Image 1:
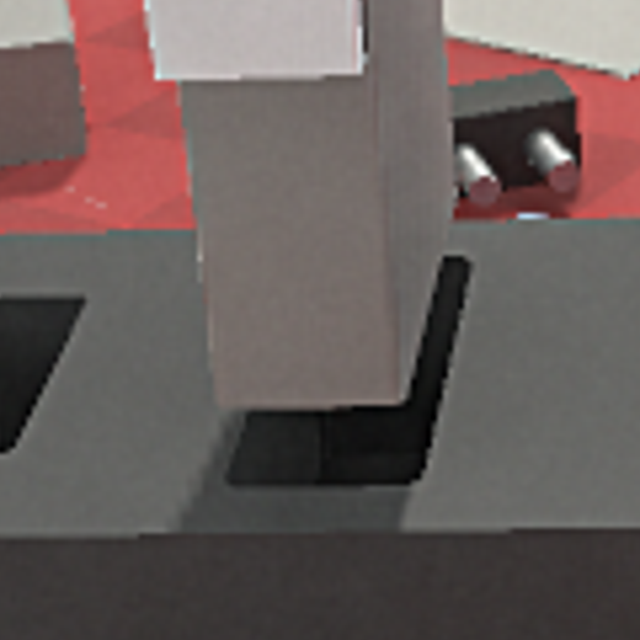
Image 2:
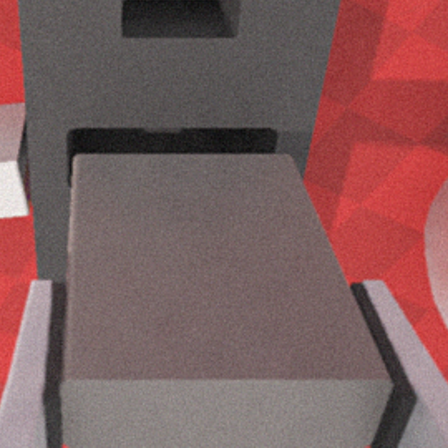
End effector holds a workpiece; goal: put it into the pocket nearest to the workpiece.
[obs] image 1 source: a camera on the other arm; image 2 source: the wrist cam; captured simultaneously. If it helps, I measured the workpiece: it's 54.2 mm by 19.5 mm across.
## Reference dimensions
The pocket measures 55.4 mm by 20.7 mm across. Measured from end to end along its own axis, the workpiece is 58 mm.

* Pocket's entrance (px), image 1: (357, 363)
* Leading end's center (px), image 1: (345, 291)
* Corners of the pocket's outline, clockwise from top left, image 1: (302, 260), (474, 255), (421, 485), (221, 488)
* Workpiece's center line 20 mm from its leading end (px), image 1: (328, 120)
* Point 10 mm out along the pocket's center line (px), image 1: (349, 282)
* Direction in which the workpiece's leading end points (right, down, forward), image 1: [0.07, 0.91, 0.40]
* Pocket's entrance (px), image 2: (170, 159)
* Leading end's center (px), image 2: (180, 184)
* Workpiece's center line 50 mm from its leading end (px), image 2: (213, 370)
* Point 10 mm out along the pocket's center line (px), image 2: (174, 184)
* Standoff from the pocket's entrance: 1.0 cm
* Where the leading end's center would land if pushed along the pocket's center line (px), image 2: (176, 160)
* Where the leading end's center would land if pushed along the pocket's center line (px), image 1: (353, 370)
